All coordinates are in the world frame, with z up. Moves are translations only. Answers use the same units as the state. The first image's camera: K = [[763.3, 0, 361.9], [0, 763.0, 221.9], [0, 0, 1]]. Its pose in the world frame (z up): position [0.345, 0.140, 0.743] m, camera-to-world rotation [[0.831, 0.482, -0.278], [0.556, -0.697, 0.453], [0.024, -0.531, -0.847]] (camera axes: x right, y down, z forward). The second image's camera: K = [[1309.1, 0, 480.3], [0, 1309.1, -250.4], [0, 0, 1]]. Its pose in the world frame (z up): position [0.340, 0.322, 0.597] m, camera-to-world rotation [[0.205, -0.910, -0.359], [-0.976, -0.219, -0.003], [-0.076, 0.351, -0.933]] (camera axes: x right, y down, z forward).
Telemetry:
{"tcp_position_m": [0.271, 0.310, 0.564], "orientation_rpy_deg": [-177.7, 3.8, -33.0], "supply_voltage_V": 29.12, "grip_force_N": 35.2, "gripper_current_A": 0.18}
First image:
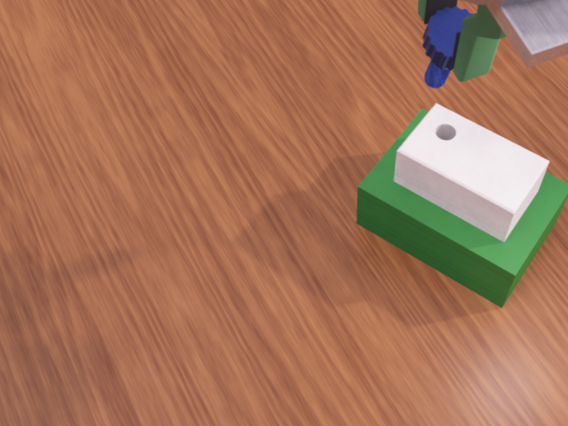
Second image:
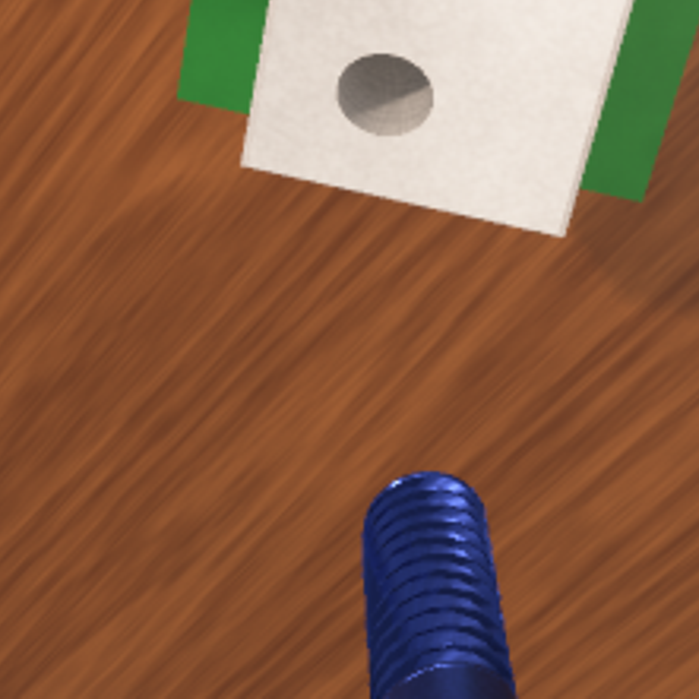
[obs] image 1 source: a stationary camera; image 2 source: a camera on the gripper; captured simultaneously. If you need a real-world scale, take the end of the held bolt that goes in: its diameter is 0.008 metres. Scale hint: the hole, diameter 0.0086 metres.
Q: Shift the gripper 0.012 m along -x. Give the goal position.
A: [0.259, 0.310, 0.564]

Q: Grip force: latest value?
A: 35.2 N

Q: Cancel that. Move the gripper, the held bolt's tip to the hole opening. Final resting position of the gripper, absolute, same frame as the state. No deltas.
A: [0.275, 0.319, 0.528]
